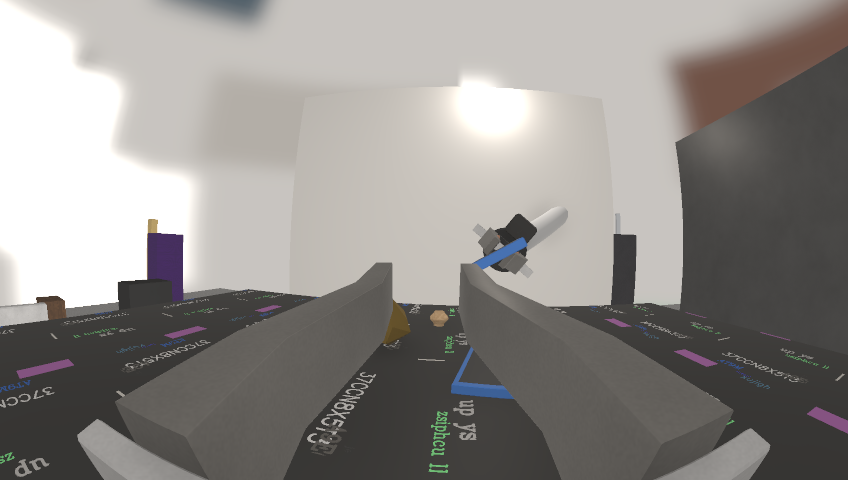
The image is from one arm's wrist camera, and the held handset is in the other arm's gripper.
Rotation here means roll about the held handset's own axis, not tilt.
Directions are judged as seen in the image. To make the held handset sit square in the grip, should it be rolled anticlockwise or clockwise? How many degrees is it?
anticlockwise, 22°
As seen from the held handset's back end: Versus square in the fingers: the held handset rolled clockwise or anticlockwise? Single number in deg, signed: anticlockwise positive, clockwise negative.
22
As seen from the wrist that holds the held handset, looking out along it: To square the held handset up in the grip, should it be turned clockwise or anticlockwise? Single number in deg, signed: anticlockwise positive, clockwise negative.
-22
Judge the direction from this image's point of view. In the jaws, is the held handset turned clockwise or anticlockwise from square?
clockwise
